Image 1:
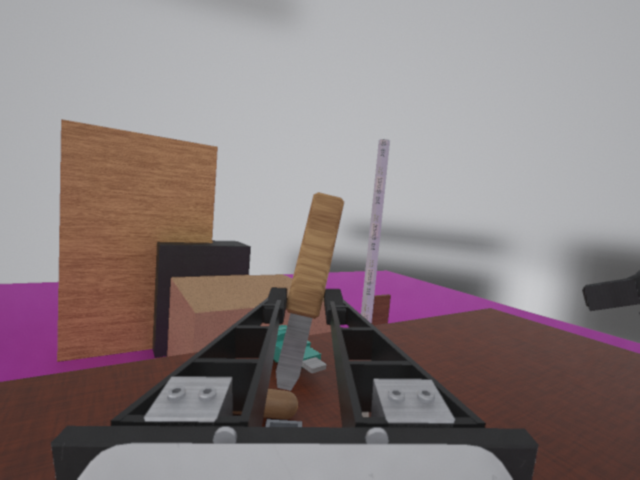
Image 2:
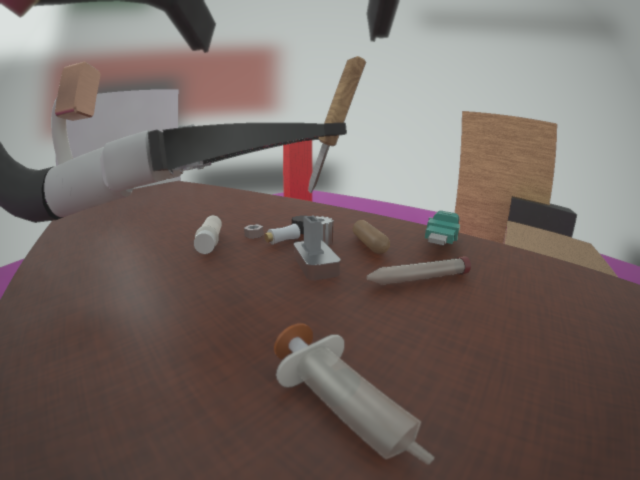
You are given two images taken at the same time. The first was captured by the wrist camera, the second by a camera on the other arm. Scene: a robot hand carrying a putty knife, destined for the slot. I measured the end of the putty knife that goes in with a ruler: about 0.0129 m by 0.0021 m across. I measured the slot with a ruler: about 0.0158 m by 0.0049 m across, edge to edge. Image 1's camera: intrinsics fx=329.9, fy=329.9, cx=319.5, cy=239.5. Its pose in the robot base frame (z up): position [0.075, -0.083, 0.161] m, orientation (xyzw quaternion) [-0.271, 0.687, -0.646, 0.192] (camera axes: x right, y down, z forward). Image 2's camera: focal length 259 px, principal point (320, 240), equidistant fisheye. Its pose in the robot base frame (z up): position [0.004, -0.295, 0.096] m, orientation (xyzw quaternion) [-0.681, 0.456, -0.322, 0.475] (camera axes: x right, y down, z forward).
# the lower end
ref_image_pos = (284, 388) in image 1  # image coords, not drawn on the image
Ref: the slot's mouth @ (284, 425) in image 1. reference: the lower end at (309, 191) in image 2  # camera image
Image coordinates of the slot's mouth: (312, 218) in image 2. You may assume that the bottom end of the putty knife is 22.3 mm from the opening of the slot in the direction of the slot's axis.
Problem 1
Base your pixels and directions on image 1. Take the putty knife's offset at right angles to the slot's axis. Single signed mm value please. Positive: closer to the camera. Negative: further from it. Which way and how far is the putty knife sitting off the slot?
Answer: 1
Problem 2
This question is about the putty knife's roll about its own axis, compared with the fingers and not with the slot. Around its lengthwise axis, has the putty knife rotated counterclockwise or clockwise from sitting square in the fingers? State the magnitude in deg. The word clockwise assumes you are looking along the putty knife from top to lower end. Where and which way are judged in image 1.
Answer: 1° counterclockwise
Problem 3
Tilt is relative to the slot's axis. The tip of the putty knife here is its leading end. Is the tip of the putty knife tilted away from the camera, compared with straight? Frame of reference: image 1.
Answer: No
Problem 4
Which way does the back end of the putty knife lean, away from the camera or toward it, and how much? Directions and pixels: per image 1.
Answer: Away from the camera, 16 degrees.
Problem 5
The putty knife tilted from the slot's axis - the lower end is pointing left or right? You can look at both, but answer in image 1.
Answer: left
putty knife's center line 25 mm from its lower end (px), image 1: (295, 342)
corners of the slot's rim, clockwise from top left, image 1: (270, 422), (298, 423), (298, 429), (269, 427)
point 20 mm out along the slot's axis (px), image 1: (286, 391)
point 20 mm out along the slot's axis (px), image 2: (312, 194)
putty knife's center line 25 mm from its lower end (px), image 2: (319, 162)
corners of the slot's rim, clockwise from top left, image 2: (306, 216), (312, 216), (318, 221), (312, 221)
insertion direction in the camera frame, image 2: [-0.01, 0.94, 0.34]
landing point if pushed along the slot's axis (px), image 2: (309, 218)
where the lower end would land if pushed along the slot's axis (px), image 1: (281, 427)
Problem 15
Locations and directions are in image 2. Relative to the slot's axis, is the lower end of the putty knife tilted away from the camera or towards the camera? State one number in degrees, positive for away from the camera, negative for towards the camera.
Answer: 4
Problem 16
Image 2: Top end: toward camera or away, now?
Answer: toward
